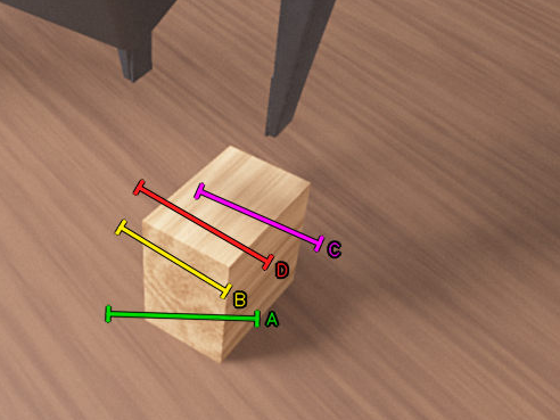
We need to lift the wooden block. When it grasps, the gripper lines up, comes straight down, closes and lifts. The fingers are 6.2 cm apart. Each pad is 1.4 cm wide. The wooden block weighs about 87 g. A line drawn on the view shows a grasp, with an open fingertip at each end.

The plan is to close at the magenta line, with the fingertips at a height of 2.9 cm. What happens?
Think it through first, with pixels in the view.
Open fingertips: (199, 191) and (319, 243)
Way in: clear.
The fingers overlap it by 3.0 cm from their tips.
Width at the pads: 4.0 cm
Once gripped, the pads press on it head-on.
Weight: about 87 g
Center of mass: (225, 253), 2.8 cm horizontally from the middle of where it's gripped
The pads can hold that.
Answer: It's held firmly, and lifts cleanly.
